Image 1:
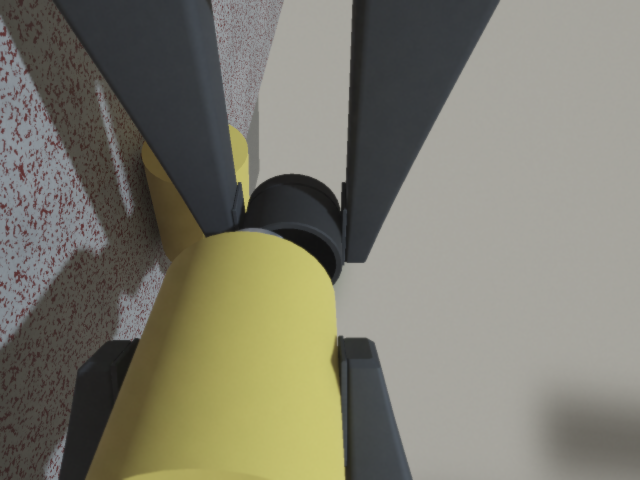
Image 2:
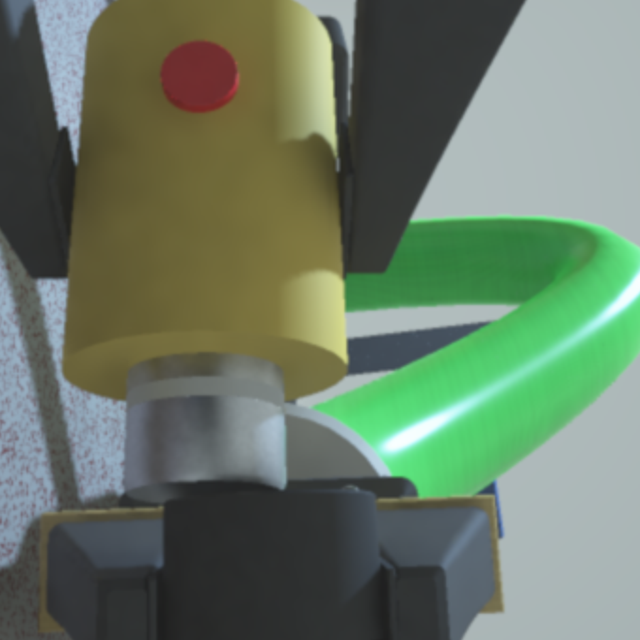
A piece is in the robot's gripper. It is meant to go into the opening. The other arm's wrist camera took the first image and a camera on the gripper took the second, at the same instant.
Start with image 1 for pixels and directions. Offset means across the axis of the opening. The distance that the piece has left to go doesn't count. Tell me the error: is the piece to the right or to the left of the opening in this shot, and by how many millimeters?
To the left, 8.8 millimeters

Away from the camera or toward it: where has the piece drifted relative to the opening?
Toward it

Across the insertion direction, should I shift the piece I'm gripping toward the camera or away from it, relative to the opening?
I should shift it away from the camera.

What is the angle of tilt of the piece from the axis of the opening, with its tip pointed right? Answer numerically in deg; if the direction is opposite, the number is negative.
0

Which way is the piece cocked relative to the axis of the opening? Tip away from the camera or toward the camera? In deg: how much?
away, 5 degrees

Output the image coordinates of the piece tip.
(256, 261)

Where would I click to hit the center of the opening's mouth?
(289, 265)

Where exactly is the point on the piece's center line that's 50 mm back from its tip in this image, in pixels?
(229, 430)

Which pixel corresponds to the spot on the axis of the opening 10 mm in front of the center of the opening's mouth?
(287, 292)

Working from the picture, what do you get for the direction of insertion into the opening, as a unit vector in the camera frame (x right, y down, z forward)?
[0.00, -0.62, 0.78]

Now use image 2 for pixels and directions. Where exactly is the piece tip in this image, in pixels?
(204, 493)

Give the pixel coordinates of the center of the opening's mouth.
(269, 497)

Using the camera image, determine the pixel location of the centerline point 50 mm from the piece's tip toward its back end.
(208, 161)

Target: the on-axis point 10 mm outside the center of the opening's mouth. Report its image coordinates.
(267, 420)

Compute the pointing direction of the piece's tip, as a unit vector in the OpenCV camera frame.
[0.02, 0.91, -0.41]

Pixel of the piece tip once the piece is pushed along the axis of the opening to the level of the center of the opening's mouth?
(204, 501)

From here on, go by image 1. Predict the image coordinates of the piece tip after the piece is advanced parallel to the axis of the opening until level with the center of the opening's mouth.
(256, 258)

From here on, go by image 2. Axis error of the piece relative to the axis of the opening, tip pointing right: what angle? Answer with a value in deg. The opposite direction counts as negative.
-1

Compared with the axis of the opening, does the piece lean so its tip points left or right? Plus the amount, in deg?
left, 1 degree
